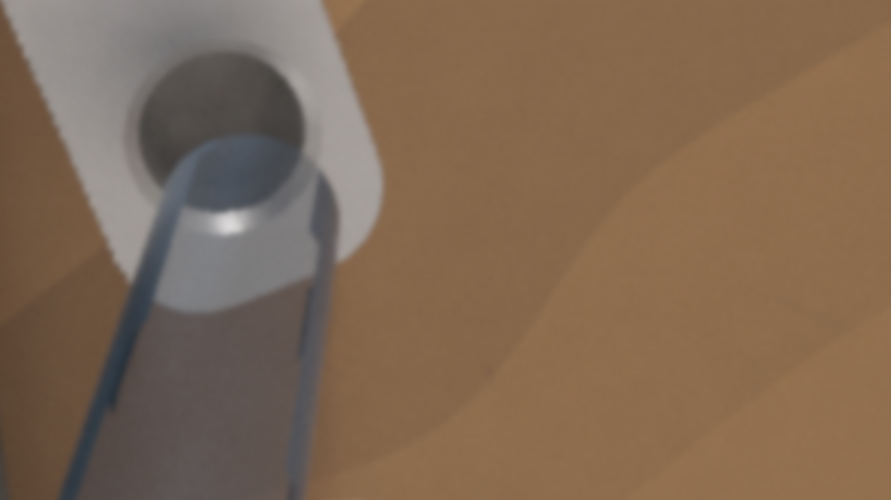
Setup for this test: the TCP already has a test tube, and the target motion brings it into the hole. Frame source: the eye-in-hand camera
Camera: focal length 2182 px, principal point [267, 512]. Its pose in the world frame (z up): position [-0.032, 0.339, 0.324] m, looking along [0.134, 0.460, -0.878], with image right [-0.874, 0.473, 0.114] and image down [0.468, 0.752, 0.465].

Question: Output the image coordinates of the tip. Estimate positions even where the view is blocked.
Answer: [249, 219]
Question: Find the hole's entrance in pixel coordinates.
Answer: [223, 138]
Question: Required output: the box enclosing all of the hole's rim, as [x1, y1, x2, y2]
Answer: [139, 55, 307, 218]
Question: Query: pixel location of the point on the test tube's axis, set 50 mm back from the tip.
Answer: [207, 400]
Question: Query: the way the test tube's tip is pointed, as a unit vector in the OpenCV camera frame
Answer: [0.08, -0.47, 0.88]
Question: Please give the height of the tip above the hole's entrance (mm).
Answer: 30.1 mm
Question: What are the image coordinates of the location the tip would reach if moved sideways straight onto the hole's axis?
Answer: [248, 218]
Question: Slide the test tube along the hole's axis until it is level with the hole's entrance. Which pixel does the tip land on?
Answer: [225, 139]
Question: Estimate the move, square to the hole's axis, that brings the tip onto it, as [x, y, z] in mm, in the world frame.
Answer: [0.1, -0.2, 0.0]
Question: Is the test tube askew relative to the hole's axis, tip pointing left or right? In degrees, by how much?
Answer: Right, 11°
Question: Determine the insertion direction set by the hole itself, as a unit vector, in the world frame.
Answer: [0.00, 0.00, -1.00]
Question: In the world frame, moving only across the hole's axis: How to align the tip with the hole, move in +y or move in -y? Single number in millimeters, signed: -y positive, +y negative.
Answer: +0.2
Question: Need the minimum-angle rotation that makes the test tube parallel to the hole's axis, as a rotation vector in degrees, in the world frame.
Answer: [-5, -10, 0]
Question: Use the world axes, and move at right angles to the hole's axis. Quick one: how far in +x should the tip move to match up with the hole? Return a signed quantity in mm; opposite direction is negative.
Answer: +0.1
